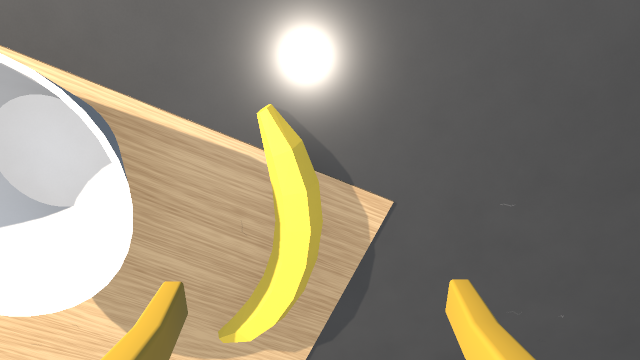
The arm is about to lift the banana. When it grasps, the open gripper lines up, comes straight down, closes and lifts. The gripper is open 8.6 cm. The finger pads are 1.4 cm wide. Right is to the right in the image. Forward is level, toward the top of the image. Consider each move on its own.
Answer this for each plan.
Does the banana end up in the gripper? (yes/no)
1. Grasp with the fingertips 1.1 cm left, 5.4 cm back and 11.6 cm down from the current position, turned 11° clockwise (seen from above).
yes
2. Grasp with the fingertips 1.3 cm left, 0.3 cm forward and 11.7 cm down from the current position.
yes
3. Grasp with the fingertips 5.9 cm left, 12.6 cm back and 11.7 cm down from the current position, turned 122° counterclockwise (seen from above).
yes
